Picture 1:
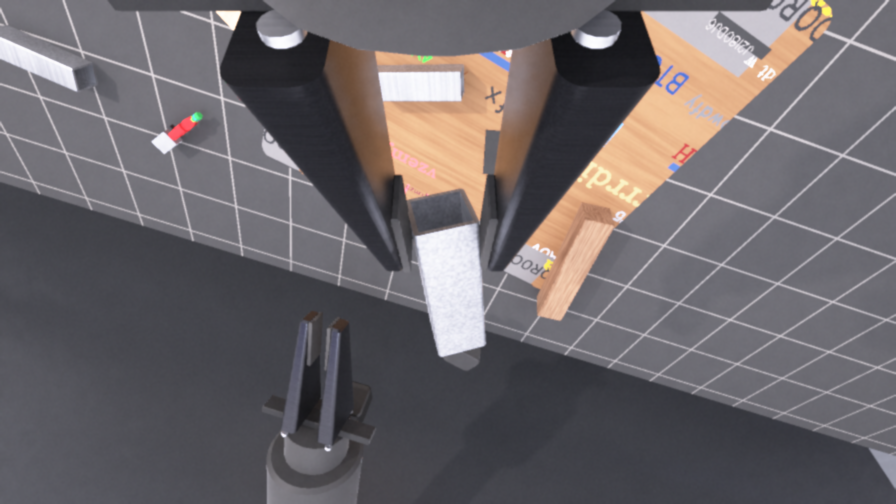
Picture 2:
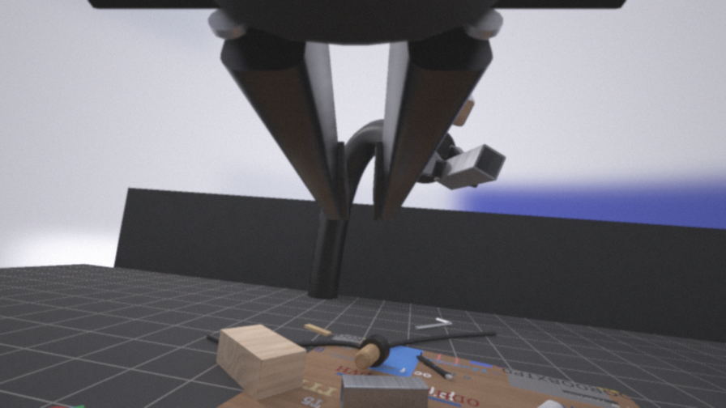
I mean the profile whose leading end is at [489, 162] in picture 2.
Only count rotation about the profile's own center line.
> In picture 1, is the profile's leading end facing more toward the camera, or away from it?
away

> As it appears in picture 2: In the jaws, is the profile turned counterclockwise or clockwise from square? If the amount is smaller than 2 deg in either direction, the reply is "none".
clockwise

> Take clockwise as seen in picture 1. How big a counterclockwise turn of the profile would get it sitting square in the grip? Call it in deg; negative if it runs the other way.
-13
